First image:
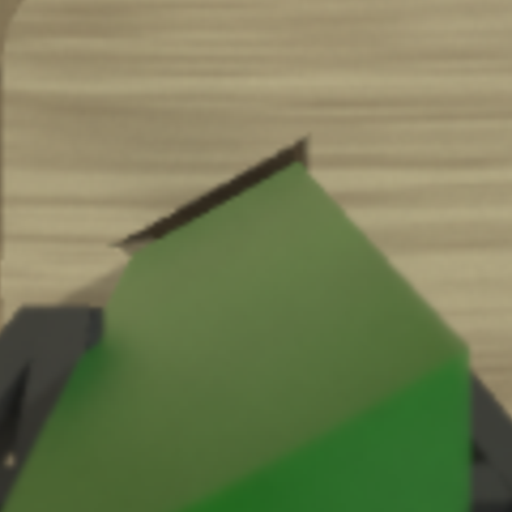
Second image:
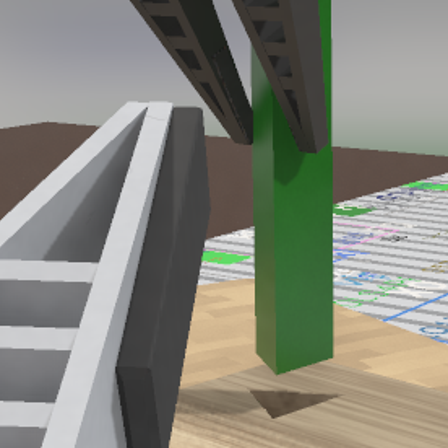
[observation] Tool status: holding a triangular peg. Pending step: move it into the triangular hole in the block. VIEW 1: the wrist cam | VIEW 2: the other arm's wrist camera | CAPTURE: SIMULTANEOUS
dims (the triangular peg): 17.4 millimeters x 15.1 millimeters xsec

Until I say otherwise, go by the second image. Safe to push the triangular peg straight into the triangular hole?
Yes. It's lined up and straight, so push it straight in.
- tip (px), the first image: x=243, y=255
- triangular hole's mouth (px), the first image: x=241, y=247
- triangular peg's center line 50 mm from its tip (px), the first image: x=255, y=351
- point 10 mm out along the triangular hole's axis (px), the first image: x=243, y=259
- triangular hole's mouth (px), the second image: x=288, y=400
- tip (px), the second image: x=288, y=361
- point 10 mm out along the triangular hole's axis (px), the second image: x=287, y=355
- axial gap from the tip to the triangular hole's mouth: 8 mm
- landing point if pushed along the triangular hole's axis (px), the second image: x=289, y=399
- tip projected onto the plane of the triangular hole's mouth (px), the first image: x=241, y=245
